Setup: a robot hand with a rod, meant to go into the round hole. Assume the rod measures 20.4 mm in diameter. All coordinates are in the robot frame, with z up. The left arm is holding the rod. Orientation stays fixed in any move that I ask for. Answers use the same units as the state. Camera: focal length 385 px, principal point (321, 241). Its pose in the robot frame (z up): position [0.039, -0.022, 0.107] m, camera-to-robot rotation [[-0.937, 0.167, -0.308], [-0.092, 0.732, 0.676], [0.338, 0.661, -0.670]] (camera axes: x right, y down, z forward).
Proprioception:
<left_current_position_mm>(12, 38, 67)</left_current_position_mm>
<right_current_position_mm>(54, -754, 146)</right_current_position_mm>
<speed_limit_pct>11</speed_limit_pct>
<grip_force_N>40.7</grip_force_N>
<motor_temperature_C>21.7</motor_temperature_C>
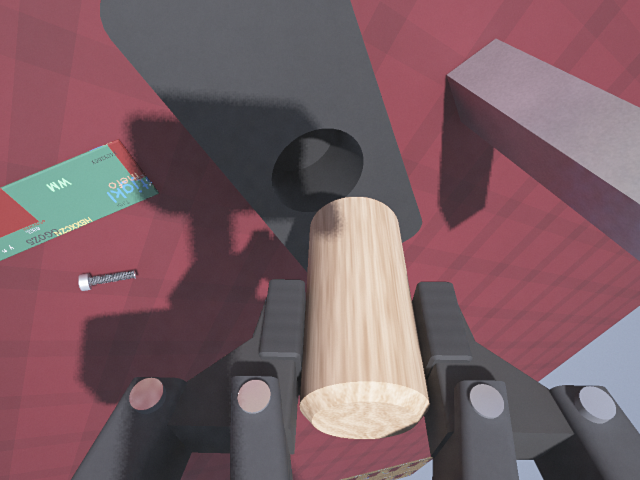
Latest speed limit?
11%
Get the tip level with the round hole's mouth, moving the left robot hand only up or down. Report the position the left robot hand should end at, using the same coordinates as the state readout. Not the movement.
(12, 38, 47)
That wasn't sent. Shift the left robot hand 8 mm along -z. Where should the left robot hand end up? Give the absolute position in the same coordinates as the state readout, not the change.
(12, 38, 59)
